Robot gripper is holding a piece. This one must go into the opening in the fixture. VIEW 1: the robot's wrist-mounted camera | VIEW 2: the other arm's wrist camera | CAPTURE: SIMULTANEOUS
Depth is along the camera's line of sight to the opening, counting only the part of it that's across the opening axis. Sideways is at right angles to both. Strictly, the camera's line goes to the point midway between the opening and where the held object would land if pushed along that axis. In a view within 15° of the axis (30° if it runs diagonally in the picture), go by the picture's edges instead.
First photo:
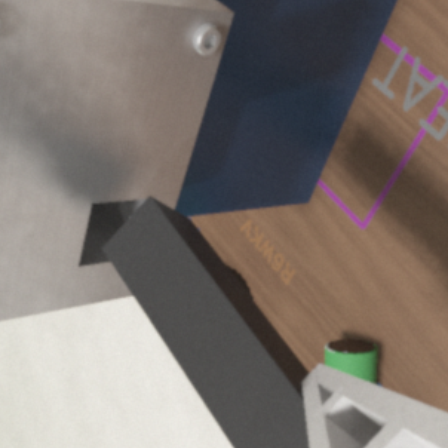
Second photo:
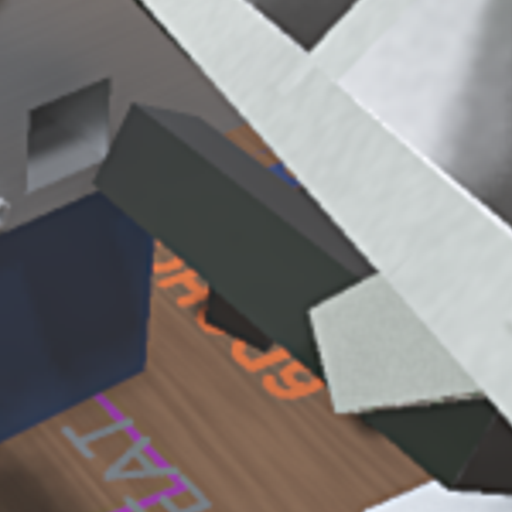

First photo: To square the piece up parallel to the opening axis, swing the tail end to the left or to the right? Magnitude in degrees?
5.0° right
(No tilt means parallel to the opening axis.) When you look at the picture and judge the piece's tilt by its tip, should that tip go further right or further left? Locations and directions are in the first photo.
The tip should go further left.
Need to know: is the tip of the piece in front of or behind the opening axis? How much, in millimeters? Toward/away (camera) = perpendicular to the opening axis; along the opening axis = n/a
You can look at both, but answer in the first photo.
5 mm in front
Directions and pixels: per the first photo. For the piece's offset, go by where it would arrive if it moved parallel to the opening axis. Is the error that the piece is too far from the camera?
No
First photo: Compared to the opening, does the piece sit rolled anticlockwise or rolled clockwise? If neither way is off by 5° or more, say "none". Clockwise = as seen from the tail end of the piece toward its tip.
clockwise
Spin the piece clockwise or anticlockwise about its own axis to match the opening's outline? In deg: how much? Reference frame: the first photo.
29.4° anticlockwise
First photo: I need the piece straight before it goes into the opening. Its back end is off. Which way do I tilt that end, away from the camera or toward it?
Toward the camera.
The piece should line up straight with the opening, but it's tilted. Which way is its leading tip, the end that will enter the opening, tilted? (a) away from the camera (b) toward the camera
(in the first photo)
b
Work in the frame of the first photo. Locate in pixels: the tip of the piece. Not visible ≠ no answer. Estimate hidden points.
(147, 232)
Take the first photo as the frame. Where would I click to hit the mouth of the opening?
(117, 232)
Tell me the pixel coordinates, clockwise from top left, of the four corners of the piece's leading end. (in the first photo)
(149, 194), (190, 218), (145, 266), (101, 247)
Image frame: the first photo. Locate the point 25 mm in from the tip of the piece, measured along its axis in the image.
(204, 312)
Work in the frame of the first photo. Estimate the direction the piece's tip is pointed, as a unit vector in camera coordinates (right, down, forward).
[-0.51, -0.72, 0.47]
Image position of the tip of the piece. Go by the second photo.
(144, 149)
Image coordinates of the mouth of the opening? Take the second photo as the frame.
(68, 135)
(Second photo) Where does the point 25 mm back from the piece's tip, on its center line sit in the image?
(241, 227)
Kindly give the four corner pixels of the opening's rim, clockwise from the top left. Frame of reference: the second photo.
(28, 110), (111, 75), (106, 158), (26, 193)
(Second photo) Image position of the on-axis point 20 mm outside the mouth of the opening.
(148, 194)
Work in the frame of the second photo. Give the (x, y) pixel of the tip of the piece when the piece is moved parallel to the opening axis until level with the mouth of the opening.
(102, 118)
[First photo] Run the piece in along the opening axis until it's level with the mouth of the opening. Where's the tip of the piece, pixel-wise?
(123, 205)
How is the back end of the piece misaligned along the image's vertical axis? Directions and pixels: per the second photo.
Tilted down
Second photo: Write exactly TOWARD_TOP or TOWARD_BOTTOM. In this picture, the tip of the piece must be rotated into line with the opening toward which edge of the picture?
TOWARD_BOTTOM
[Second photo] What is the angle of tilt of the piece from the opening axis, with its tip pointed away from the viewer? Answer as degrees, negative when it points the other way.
4.9
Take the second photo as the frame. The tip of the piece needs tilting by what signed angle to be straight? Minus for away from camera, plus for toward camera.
+4.9°
